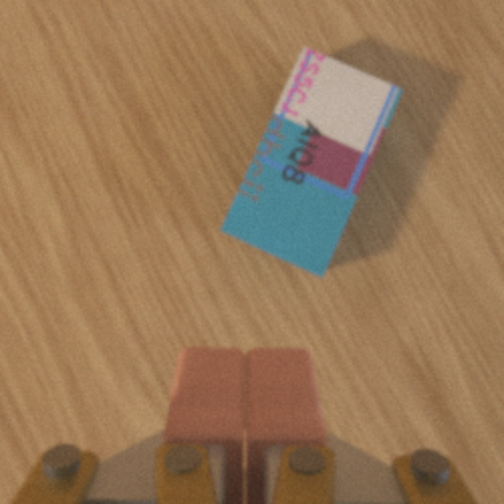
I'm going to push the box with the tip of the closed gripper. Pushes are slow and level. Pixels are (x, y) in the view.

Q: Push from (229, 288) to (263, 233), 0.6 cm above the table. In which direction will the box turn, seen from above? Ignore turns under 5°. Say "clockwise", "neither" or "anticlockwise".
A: neither
